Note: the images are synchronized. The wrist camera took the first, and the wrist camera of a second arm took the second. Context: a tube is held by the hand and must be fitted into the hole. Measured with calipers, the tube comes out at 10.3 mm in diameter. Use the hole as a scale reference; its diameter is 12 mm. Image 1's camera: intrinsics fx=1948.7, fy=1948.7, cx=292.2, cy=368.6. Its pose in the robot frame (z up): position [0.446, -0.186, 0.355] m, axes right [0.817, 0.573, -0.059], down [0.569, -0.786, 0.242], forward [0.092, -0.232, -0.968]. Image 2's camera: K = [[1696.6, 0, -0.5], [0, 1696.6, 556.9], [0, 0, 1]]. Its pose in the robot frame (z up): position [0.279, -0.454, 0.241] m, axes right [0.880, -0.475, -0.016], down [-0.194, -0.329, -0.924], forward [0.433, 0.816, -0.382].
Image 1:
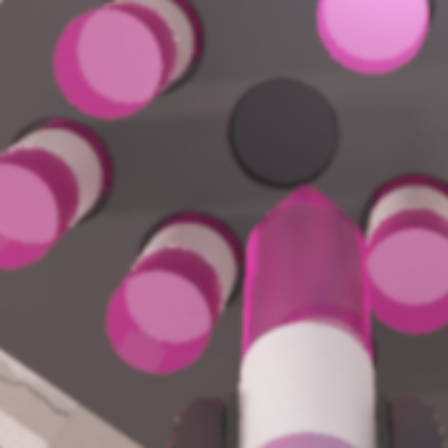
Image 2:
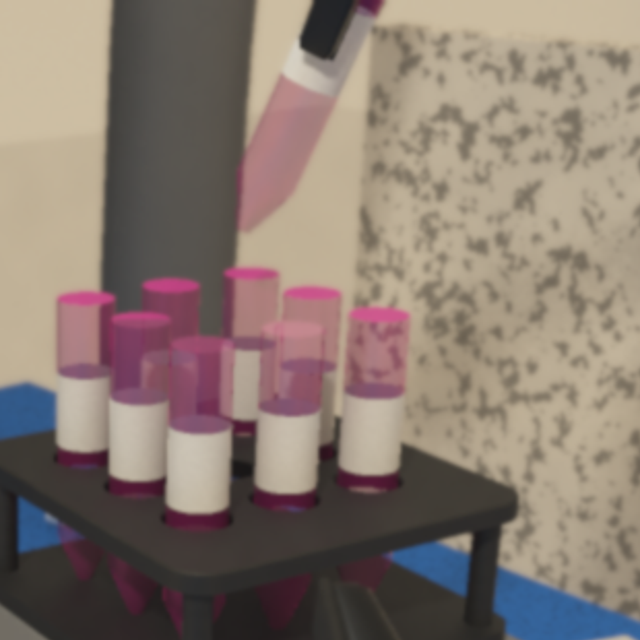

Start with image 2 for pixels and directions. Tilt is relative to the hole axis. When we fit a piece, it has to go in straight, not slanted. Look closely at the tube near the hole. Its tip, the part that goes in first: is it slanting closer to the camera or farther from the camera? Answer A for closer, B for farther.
B
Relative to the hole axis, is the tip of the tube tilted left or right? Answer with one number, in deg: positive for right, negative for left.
-22
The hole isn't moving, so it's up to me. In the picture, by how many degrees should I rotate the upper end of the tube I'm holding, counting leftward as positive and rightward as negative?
22°
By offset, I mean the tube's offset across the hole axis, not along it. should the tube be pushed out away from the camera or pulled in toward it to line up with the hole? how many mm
pulled in toward the camera, 4.5 mm
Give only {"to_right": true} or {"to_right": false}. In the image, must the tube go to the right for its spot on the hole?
{"to_right": false}
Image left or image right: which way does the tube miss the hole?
Image right
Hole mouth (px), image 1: (282, 134)
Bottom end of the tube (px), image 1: (306, 198)
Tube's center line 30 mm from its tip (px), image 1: (307, 398)
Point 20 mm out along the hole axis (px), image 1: (270, 159)
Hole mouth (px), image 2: (223, 468)
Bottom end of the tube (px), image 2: (243, 230)
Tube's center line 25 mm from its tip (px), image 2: (305, 95)
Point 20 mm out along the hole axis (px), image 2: (227, 361)
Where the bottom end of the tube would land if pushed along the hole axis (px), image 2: (234, 460)
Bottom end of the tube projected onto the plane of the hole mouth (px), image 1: (326, 138)
